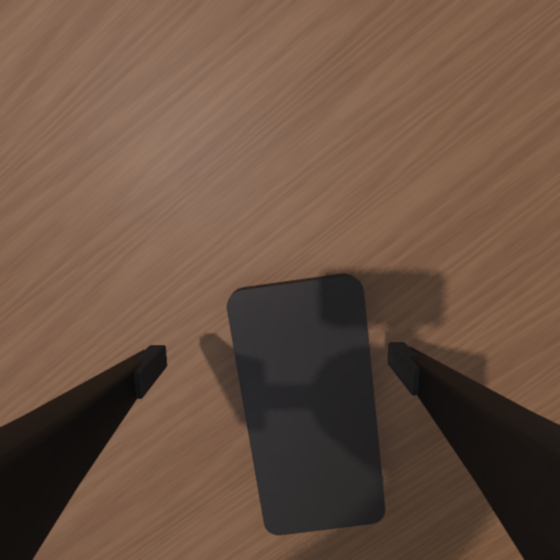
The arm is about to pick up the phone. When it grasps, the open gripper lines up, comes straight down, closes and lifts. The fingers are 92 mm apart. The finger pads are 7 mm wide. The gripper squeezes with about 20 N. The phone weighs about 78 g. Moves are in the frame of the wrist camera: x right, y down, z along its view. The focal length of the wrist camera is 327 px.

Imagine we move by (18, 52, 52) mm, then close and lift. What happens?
It's held firmly, and lifts cleanly.

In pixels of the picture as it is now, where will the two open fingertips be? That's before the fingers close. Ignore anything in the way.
(228, 425) and (388, 423)

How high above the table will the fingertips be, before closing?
4 mm

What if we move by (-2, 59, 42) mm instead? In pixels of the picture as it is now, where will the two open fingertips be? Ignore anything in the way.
(190, 445) and (358, 443)

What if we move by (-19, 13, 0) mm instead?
(120, 387) and (341, 384)

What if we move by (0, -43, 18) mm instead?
(180, 256) and (374, 254)

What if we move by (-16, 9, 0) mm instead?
(127, 376) and (348, 373)

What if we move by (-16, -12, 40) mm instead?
(162, 316) and (332, 314)

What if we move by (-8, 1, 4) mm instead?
(151, 356) and (364, 353)
